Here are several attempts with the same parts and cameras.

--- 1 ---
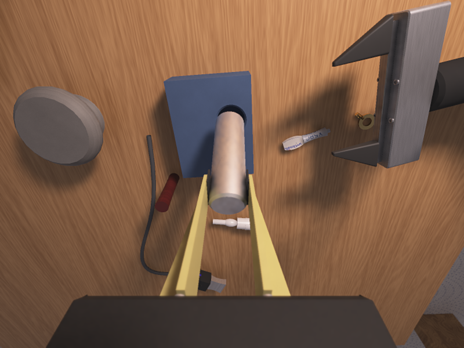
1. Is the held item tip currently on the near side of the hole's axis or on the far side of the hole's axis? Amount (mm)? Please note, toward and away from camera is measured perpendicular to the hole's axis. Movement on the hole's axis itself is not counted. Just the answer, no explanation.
near side, 3.0 mm

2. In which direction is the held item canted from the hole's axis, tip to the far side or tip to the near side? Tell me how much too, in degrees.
near side, 20°

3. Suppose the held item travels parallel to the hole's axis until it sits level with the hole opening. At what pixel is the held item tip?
[229, 117]

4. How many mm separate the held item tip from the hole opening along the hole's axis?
Unclear at this size: roughly 0 to 25 mm. A closer look would settle it.

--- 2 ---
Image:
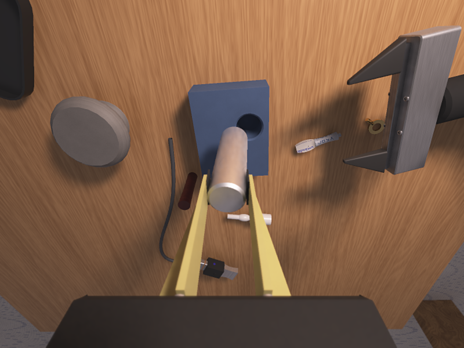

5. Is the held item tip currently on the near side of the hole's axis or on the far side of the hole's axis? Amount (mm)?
far side, 0.8 mm

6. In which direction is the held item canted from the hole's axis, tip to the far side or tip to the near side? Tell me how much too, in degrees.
near side, 2°

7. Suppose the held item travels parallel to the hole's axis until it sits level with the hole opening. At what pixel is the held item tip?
[234, 129]

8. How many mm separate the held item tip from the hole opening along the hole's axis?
Unclear at this size: roughly 7 to 36 mm. A closer look would settle it.

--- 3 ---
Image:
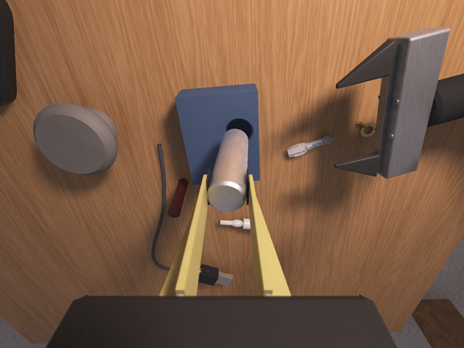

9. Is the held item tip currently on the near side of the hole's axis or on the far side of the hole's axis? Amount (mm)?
far side, 1.9 mm

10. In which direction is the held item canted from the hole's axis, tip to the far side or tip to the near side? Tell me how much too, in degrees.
0°

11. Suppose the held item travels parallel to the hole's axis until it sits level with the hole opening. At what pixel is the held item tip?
[235, 134]

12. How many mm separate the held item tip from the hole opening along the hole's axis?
Unclear at this size: roughly 0 to 27 mm. A closer look would settle it.

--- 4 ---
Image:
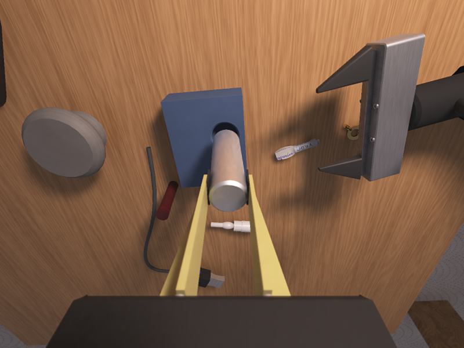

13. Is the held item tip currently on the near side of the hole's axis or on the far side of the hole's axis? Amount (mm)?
near side, 1.4 mm

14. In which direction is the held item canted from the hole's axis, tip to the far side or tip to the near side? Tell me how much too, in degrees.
0°

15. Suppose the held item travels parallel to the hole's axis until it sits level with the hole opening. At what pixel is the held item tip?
[226, 135]

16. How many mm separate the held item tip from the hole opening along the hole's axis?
Unclear at this size: roughly 0 to 27 mm. A closer look would settle it.

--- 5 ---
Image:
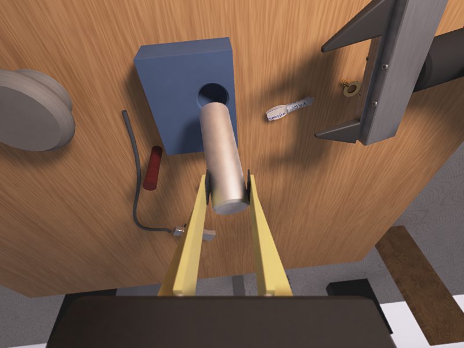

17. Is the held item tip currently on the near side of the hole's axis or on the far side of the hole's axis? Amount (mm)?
far side, 2.6 mm

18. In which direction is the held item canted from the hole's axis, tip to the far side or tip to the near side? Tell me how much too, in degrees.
near side, 15°

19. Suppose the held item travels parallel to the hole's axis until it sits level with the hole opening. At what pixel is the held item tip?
[212, 101]

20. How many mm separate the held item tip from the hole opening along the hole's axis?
21.6 mm

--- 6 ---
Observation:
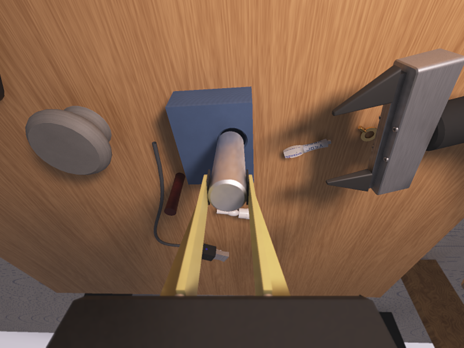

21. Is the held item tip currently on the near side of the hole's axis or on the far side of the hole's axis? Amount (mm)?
near side, 1.4 mm

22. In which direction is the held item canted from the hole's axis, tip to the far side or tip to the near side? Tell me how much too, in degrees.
far side, 13°

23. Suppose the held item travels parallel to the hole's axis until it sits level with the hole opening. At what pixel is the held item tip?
[230, 139]

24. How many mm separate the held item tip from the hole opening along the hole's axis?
6.7 mm
